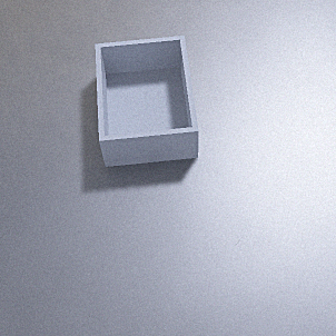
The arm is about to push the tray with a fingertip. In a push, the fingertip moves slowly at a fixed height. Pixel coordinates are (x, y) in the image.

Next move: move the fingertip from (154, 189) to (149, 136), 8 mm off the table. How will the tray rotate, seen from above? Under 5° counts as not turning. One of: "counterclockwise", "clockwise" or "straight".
straight
